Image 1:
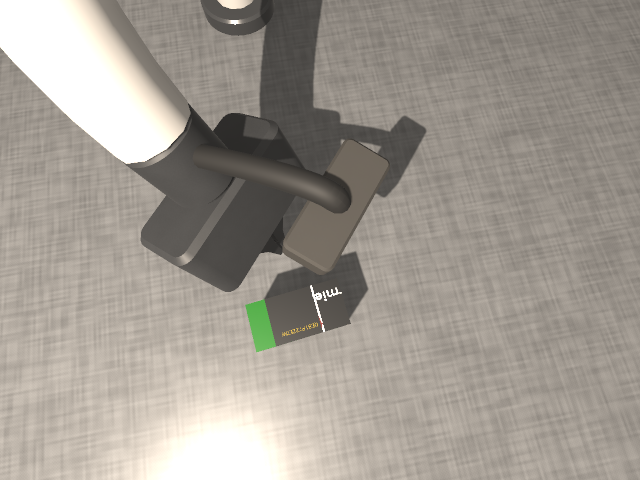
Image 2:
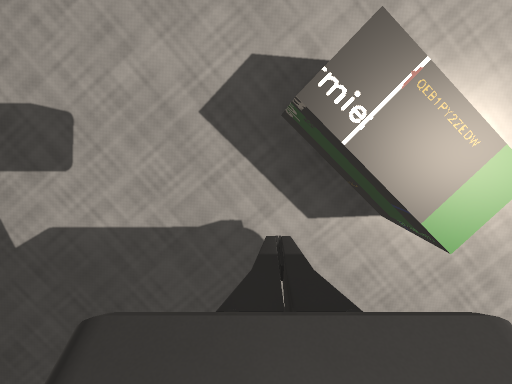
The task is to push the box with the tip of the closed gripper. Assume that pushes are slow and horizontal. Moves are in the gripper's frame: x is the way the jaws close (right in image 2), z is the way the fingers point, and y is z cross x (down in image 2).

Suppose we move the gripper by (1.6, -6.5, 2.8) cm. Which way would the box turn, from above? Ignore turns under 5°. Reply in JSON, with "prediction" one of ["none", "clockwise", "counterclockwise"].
{"prediction": "clockwise"}

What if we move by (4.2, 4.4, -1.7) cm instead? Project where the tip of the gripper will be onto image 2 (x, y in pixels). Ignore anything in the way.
(361, 333)

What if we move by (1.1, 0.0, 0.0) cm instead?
(301, 242)
